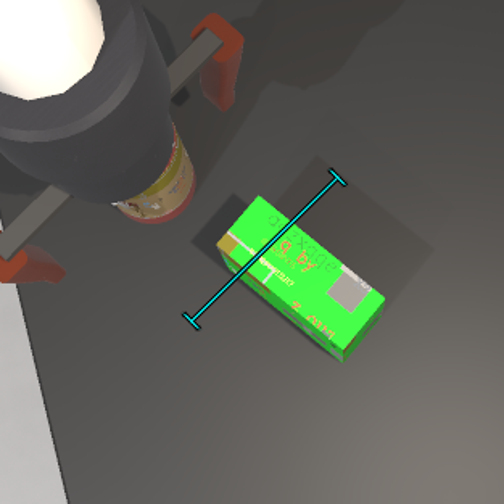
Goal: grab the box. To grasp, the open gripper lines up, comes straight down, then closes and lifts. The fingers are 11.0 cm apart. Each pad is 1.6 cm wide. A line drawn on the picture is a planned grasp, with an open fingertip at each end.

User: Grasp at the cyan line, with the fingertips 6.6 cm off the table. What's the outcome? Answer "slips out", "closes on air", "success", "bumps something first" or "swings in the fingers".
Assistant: success
